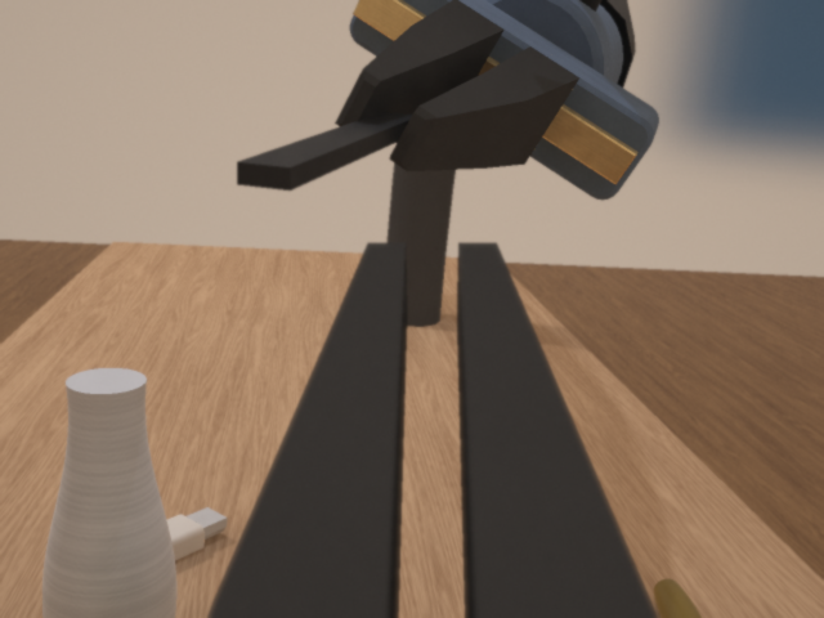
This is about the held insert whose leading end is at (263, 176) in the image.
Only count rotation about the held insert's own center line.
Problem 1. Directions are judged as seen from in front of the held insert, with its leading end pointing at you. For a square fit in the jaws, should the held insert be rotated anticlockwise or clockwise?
clockwise

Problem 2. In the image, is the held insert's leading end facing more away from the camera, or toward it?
toward

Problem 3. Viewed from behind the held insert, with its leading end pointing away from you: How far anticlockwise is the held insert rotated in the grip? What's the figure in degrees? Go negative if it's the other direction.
-27
